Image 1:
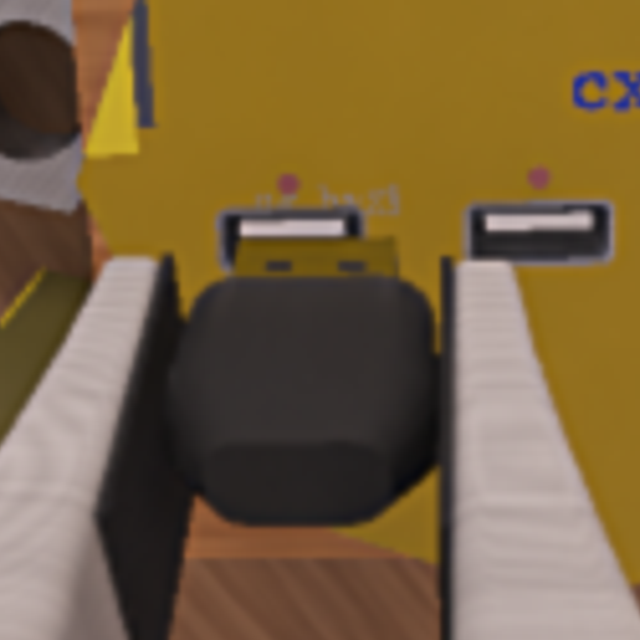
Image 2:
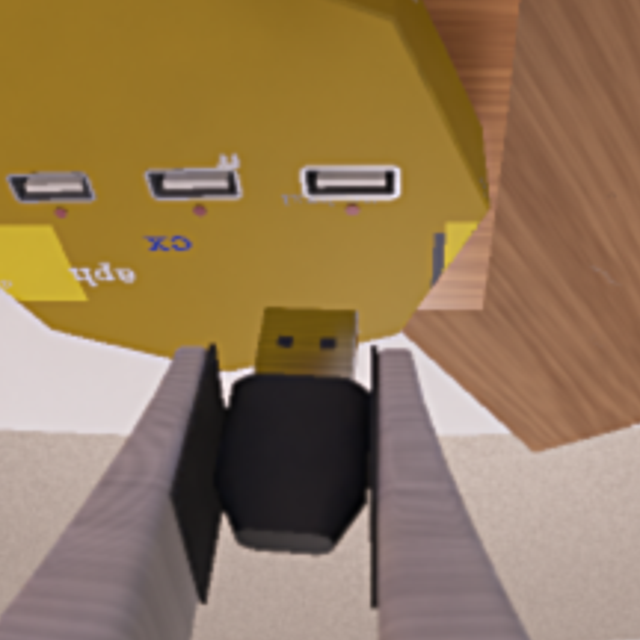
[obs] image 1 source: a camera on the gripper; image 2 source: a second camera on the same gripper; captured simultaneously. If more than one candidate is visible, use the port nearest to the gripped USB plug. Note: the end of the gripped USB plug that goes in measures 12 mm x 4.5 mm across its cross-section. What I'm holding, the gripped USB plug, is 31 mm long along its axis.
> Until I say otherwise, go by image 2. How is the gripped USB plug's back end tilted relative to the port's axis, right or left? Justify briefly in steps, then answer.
Leading end at [312, 318]
30 mm back along its center line: [285, 532]
If it were straight, that would be at [295, 541]
The difference has a component of 9.9 px left
At about 9.27 px/mm, that's 9.9 / 9.27 = 1.1 mm
Its back end leans asin(1.1 / 30) = 2° that way, so its leading end points right
Answer: left
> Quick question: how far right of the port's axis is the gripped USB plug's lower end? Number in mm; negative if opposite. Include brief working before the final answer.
Leading end at [312, 318], port at [350, 182]
Gap along the axis ≈ 20.1 mm
Pushed straight in, it lands at [322, 204]
Its miss has a component of 26.2 px left
Scale that way ≈ 7.04 px/mm
Offset = 26.2 / 7.04 = 3.7 mm
Answer: -3.7
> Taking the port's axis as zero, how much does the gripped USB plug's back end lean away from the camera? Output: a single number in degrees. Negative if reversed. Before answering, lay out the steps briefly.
Leading end at [312, 318]
30 mm back along its center line: [285, 532]
If it were straight, that would be at [295, 541]
The difference has a component of 7.1 px towards the camera
At about 2.96 px/mm, that's 7.1 / 2.96 = 2.4 mm
Its back end leans asin(2.4 / 30) = 5° that way, so its leading end points away from the camera
Answer: -5
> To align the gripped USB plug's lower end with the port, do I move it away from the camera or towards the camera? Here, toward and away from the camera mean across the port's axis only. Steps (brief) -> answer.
Image 2: leading end at [312, 318], port at [350, 182]
Image 1: leading end at [319, 263], port at [291, 240]
Let g be the gap along the axis, d the offset away from image 2's camera, and s the offset to the right in image 2
s ≈ -3.7 mm
In image 2 it looks 17.7 mm out along the axis: 0.71 g + 0.7 d + 0.02 s = 17.7
In image 1 it looks 1.1 mm out along the axis: 0.32 g - 0.92 d + 0.21 s = 1.1
Solving: g = 20.1 mm, d = 5.0 mm
Answer: towards
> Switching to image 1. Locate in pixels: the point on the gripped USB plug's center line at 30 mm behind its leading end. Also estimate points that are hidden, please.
[297, 472]
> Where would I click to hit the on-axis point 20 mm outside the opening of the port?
[268, 318]
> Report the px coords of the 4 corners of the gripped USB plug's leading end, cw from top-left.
[240, 236], [397, 235], [398, 289], [243, 290]
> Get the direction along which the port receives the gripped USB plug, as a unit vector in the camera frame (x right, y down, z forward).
[-0.02, -0.22, 0.98]
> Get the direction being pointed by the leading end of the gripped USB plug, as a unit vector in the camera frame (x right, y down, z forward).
[-0.05, -0.30, 0.95]
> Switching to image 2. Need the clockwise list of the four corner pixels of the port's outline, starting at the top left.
[304, 169], [396, 169], [396, 195], [307, 195]
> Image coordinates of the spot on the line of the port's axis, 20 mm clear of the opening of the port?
[343, 297]
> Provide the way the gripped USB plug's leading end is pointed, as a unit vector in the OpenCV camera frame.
[0.05, -0.72, 0.69]
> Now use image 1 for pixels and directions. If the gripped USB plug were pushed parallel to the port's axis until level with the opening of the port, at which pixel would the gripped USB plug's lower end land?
[336, 191]
